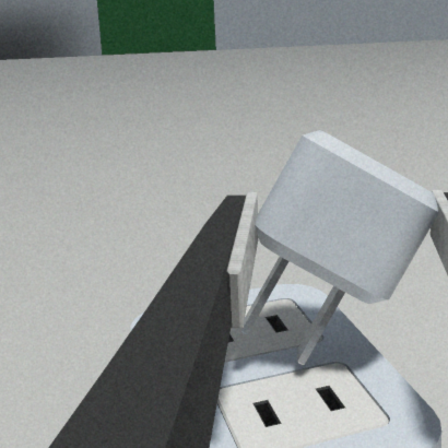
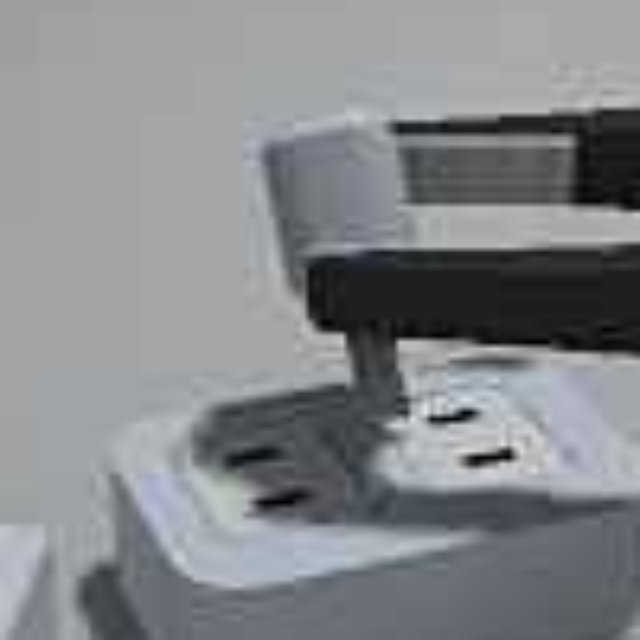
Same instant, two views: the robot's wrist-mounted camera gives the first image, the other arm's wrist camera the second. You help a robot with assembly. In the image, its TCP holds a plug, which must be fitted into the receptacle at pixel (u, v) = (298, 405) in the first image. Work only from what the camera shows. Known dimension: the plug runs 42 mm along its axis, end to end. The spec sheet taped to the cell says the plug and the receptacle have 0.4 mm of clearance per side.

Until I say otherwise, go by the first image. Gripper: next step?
Swing the plug's tail end 31° left and 13° towards the camera, pivoting on its tip. Roll it 22° counterclockwise, as seen from its tail end. Shift the plug 4.9 mm right and 12.3 mm towards the camera. Then slide it straight in.
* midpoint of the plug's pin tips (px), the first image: (272, 344)
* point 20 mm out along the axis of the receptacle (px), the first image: (296, 308)
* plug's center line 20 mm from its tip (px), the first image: (320, 258)
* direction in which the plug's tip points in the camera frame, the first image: [-0.49, 0.87, 0.04]
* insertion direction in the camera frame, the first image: [0.02, 0.96, 0.27]
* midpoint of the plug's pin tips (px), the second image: (388, 421)
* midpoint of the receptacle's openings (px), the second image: (471, 437)
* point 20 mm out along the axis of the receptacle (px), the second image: (474, 314)
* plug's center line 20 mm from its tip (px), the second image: (359, 282)
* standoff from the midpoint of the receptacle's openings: 5.9 mm
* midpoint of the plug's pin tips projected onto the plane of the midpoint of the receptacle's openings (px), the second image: (388, 456)
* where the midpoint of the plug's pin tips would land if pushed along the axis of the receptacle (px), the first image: (272, 369)
